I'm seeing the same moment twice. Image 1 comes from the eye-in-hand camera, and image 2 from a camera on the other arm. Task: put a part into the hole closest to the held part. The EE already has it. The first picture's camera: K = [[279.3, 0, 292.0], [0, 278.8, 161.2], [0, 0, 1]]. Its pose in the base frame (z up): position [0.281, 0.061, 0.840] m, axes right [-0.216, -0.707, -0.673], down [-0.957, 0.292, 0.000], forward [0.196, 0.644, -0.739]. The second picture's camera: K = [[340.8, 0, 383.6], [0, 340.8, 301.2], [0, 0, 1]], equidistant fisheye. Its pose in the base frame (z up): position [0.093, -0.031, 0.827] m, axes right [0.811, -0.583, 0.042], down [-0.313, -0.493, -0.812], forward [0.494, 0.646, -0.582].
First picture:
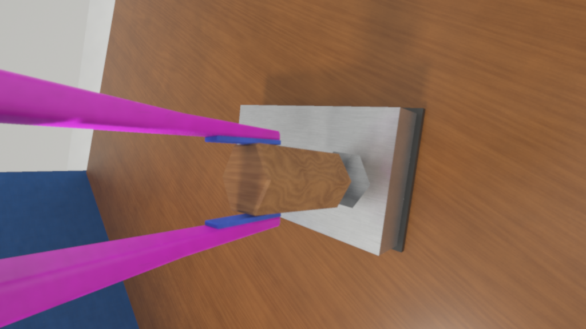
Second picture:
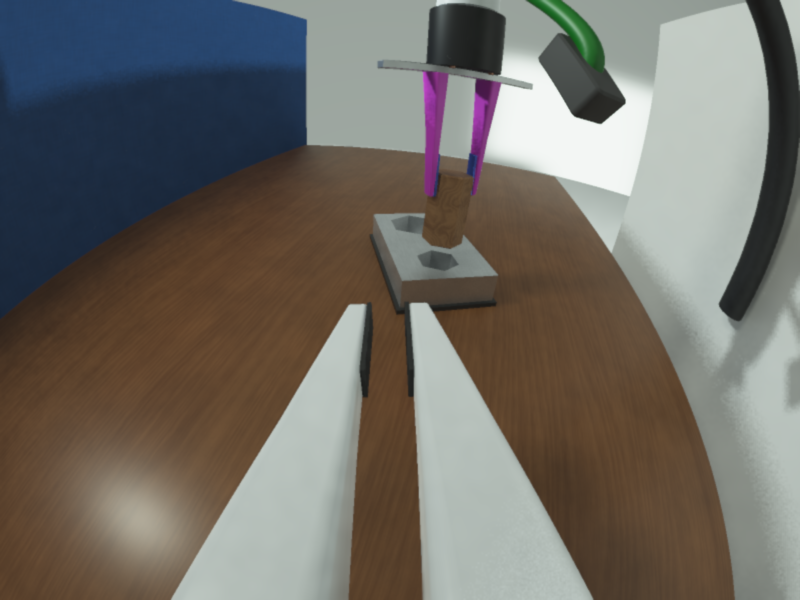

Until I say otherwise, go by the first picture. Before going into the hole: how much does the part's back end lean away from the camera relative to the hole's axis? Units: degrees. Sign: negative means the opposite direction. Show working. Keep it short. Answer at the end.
If it were straight, the part would be seen about 35° from end-on
It's seen about 37° from end-on
Its back end leans 37 - 35 = 2° away from the camera, so its tip points toward the camera
Answer: 2
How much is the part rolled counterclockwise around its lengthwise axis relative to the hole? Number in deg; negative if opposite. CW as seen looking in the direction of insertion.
8
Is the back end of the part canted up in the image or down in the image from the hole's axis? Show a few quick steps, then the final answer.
Tip at (326,179)
50 mm back along its center line: (264,178)
If it were straight, that would be at (266,184)
The difference has a component of 6.5 px up in the image
At about 2.07 px/mm, that's 6.5 / 2.07 = 3.1 mm
Its back end leans asin(3.1 / 50) = 4° that way, so its tip points down in the image
Answer: Up
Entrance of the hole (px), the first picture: (342,179)
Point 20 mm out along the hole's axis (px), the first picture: (325,180)
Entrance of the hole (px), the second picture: (437,260)
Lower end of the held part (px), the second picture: (441,241)
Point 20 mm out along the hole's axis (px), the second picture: (440,240)
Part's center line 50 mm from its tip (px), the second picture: (450,187)
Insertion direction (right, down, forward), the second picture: [-0.04, 0.81, 0.58]
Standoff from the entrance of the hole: 20.0 mm
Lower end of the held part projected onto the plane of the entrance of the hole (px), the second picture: (438,260)
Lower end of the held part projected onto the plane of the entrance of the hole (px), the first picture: (344,178)
